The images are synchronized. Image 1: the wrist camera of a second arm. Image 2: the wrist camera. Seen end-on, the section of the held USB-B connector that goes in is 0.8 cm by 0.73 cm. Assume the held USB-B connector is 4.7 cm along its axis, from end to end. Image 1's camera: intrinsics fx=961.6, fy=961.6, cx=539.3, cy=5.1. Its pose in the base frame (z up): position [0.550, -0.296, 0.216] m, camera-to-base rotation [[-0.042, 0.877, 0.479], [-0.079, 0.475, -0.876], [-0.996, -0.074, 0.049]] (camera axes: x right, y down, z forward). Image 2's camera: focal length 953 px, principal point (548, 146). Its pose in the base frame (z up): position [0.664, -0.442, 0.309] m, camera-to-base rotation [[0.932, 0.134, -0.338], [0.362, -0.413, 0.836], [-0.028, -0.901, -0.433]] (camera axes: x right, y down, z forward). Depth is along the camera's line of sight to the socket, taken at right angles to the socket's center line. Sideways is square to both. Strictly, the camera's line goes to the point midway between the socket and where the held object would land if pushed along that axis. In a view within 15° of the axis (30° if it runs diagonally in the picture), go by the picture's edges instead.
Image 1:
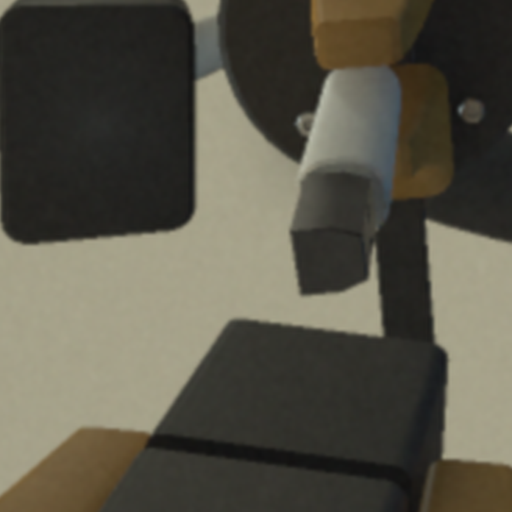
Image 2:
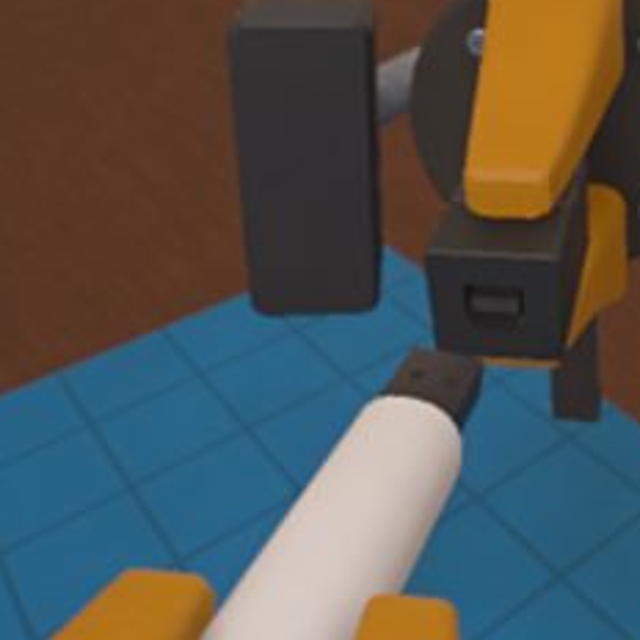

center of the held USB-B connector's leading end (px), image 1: (330, 262)
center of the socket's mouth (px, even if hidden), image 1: (335, 426)
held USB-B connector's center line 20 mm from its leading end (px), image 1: (348, 167)
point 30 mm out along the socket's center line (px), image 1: (416, 235)
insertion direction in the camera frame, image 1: [-0.09, 0.28, -0.96]
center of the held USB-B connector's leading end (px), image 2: (447, 380)
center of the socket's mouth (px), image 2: (494, 308)
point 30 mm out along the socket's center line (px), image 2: (435, 477)
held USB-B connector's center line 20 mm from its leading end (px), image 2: (379, 494)
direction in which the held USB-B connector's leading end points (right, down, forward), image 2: [0.20, -0.28, 0.94]
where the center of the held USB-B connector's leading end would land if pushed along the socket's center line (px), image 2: (491, 261)
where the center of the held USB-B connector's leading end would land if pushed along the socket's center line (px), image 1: (242, 417)
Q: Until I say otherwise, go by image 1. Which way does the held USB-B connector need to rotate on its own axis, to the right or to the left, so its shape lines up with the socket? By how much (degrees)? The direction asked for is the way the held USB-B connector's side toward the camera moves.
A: 8° right
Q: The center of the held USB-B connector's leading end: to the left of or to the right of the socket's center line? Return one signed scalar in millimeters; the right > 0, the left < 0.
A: -7.0
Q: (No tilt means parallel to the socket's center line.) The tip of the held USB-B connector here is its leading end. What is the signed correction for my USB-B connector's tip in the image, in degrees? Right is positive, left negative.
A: -11°
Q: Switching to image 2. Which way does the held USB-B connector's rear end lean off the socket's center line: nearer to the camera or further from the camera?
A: nearer
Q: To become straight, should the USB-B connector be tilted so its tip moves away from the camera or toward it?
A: It should be tilted so its tip moves toward the camera.
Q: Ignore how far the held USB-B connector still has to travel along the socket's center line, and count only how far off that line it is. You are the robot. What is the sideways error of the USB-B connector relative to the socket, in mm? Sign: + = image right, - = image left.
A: -2.4 mm
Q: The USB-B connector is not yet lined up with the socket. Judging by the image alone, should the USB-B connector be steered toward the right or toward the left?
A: Toward the right
